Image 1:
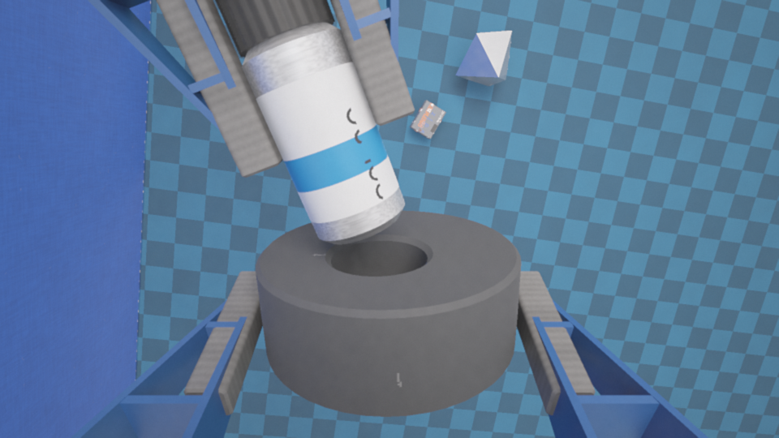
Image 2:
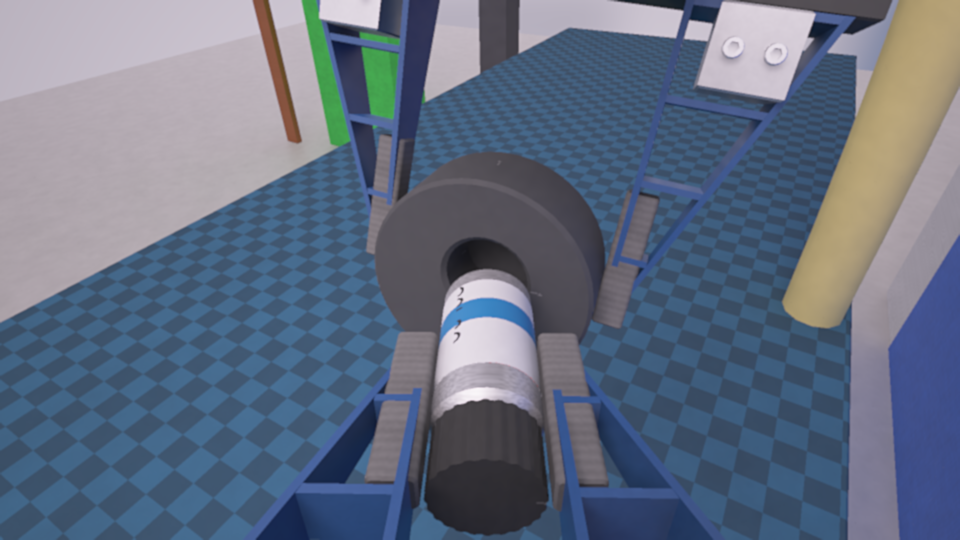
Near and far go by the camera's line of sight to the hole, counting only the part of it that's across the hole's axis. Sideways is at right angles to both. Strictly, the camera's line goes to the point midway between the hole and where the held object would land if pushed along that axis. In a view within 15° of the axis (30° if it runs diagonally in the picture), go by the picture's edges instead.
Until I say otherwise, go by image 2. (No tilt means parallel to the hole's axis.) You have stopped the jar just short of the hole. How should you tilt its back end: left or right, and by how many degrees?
Left, 17.2°
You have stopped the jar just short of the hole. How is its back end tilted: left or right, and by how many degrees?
Right, 17.2°
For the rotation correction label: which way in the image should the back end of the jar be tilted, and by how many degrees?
Left, 17.2°
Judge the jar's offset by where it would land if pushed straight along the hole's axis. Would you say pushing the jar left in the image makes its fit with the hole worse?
No
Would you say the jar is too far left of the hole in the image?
No
